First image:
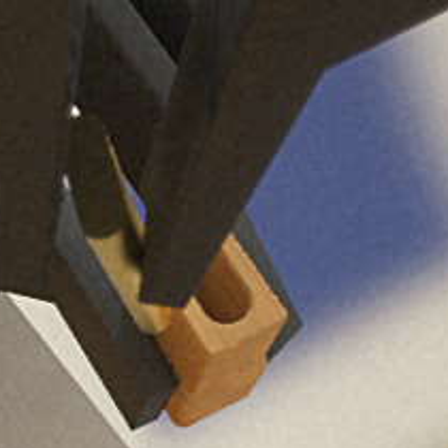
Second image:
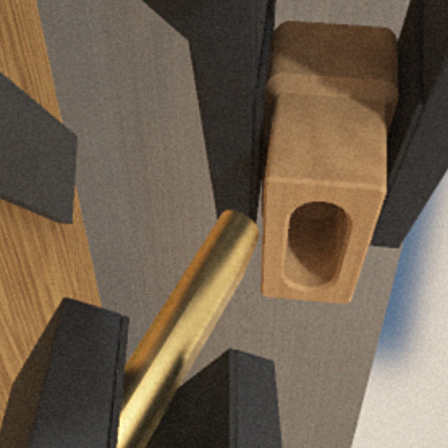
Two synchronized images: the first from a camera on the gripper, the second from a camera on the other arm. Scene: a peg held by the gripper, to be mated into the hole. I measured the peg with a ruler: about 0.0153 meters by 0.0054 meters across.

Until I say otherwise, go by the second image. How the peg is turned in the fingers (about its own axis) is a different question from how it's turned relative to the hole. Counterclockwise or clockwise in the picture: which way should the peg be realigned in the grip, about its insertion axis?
clockwise
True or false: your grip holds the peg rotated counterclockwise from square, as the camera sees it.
True
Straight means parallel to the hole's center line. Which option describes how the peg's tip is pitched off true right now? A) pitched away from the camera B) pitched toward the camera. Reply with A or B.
B
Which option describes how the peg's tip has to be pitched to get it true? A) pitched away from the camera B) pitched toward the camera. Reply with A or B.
A
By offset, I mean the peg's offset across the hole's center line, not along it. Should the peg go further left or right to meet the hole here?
right
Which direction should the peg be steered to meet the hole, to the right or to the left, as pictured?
It should be steered to the right.
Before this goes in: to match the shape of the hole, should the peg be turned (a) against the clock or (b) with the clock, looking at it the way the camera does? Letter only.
a
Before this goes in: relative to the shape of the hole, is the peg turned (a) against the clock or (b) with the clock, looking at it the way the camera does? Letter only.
b
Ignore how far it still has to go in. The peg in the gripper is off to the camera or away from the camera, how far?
To the camera, 1.9 mm.
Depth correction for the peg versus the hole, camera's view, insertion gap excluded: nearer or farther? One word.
farther
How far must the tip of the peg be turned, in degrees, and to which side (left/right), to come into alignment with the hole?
19 degrees, left
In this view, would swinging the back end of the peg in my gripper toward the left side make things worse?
Yes
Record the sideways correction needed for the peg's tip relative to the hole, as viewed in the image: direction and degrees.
Left, 19°
